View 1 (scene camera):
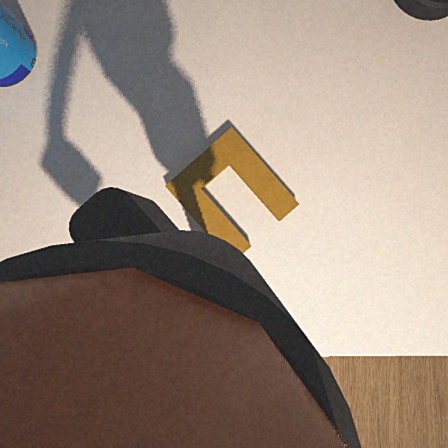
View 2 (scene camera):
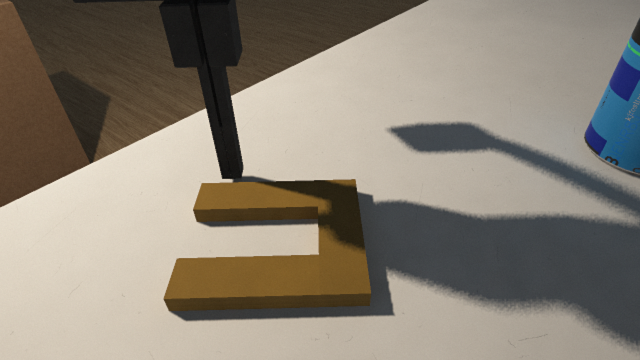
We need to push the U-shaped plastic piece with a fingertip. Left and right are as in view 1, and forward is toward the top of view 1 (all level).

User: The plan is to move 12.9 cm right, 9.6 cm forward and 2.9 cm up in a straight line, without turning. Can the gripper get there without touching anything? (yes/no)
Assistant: no
